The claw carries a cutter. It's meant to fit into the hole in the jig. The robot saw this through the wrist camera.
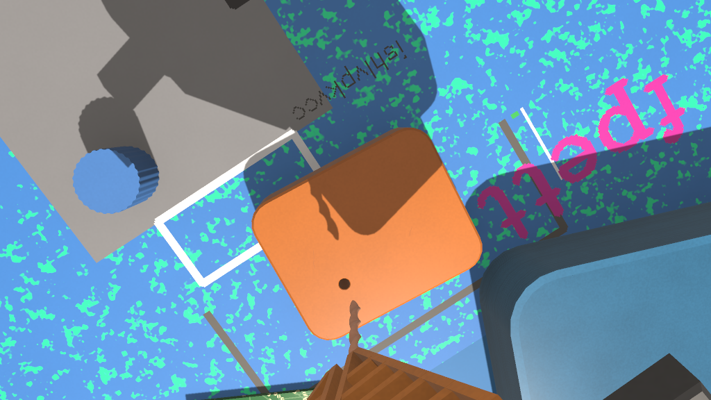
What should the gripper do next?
Swing the cutter's tail end 5 degrees right and 5 degrees closer to the camera, pivoting on its leading end. Move the cutter 2 mm left. Then slide it straight in.
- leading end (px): (355, 304)
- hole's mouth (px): (344, 284)
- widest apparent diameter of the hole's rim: 11 px
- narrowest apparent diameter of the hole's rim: 11 px
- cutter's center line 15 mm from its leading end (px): (355, 331)
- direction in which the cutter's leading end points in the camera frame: [0.00, -0.24, 0.97]
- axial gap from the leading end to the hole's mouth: 19 mm
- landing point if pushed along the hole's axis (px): (351, 284)
